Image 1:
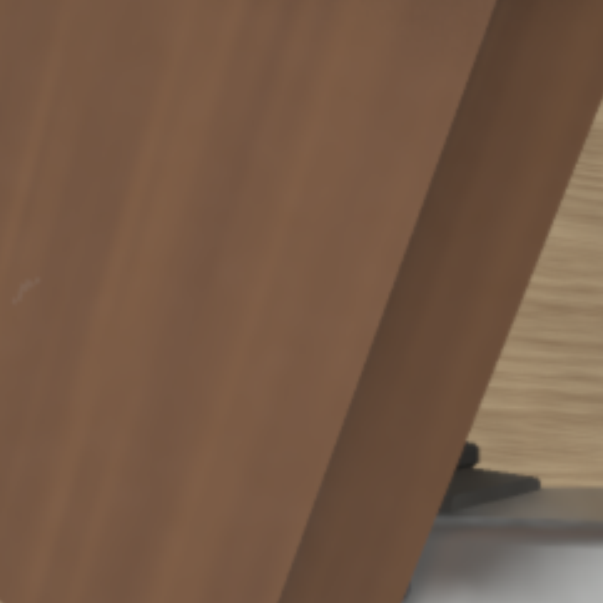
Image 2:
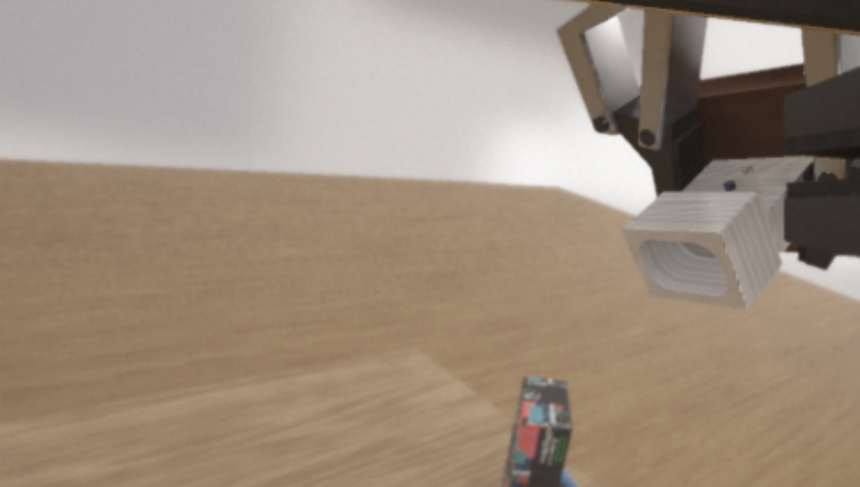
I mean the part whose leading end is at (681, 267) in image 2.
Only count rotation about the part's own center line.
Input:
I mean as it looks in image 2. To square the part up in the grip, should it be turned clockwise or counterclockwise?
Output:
clockwise
